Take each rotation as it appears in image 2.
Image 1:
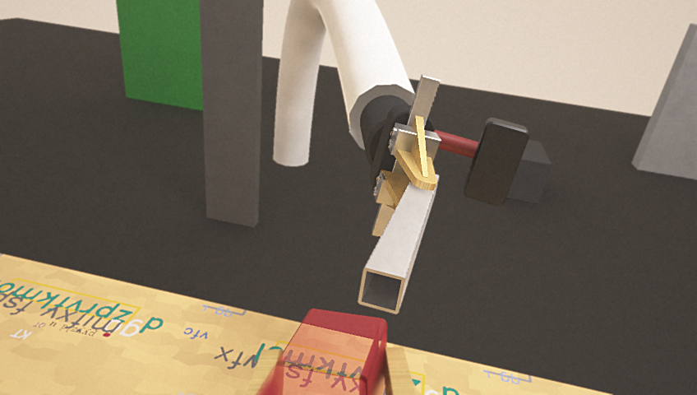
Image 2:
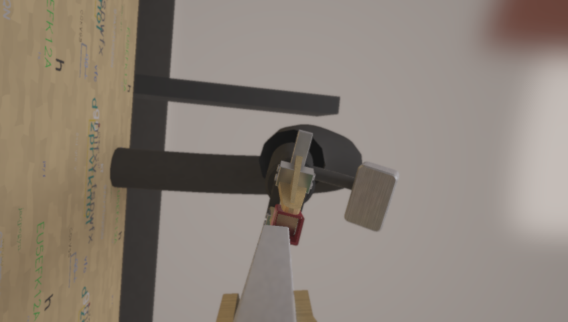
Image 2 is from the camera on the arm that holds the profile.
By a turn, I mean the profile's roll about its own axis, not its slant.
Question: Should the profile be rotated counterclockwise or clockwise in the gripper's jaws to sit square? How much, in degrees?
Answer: 7° counterclockwise
